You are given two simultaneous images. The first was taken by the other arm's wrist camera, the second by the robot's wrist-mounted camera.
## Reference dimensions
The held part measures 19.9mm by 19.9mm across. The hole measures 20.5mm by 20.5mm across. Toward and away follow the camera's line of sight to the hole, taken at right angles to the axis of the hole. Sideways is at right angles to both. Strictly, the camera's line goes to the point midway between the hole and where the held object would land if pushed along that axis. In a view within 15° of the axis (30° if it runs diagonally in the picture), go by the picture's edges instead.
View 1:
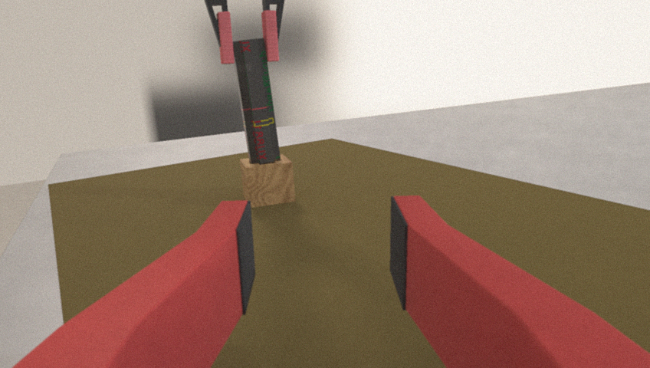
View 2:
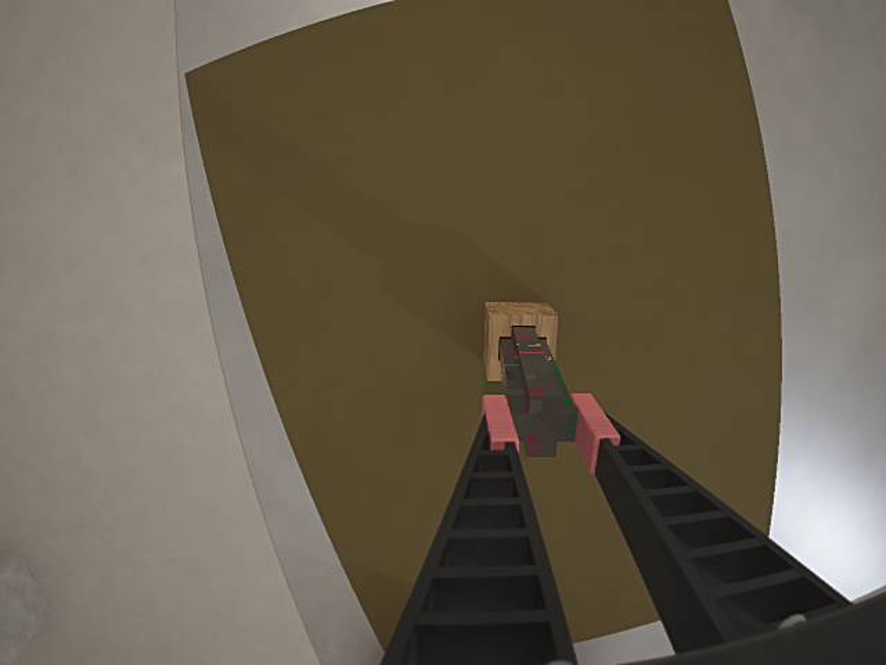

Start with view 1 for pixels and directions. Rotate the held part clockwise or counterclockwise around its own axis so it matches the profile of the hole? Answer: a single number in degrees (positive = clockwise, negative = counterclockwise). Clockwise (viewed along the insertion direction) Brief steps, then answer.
Across its tip, its midline runs from [250, 162] to [279, 157]
Matched to the hole, that would run from [250, 162] to [279, 157]
So it's rolled about 0°
So: 0
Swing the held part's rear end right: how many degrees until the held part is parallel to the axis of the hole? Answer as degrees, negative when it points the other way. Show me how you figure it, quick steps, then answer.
Tip at [264, 159]
50 mm back along its center line: [253, 84]
If it were straight, that would be at [257, 84]
The difference has a component of 3.9 px left
At about 1.56 px/mm, that's 3.9 / 1.56 = 2.5 mm
Its rear end leans asin(2.5 / 50) = 3° that way, so its tip points right
So: 3
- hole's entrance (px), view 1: [265, 160]
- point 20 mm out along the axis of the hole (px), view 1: [262, 131]
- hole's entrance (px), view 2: [522, 348]
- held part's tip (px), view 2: [522, 349]
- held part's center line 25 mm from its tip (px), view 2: [527, 368]
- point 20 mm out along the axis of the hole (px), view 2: [529, 363]
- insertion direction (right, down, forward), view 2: [0.02, -0.27, 0.96]
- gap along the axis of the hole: 0.7 mm
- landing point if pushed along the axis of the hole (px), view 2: [522, 348]
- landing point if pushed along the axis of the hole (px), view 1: [264, 160]
